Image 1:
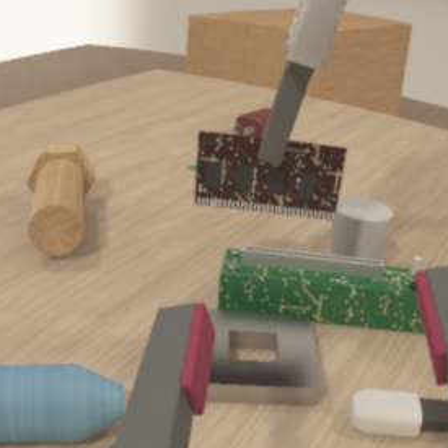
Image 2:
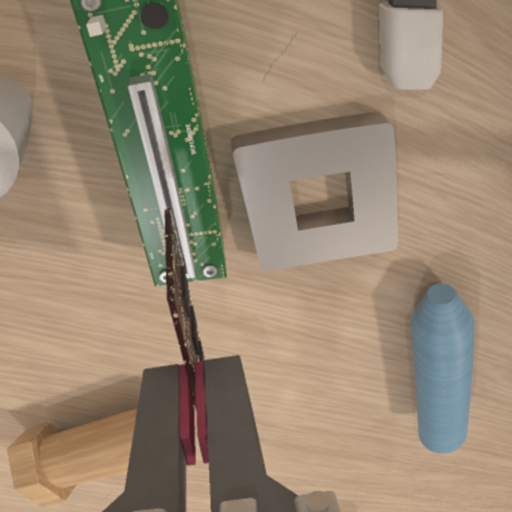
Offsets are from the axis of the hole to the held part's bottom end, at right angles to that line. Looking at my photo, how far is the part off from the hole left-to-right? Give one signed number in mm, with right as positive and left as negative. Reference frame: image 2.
+7.0 mm

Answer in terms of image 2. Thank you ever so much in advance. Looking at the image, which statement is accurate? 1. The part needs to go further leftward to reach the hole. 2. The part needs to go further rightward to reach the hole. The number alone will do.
1

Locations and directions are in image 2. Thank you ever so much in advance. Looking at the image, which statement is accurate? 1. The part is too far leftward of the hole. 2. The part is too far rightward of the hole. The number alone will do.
2

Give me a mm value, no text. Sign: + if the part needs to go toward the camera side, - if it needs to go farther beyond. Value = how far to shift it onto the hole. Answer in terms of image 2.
24.7

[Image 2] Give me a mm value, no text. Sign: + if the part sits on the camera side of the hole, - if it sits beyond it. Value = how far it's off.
-24.7

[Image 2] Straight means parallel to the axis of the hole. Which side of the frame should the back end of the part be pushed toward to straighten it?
Left

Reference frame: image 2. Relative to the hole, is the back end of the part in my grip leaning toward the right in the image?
Yes
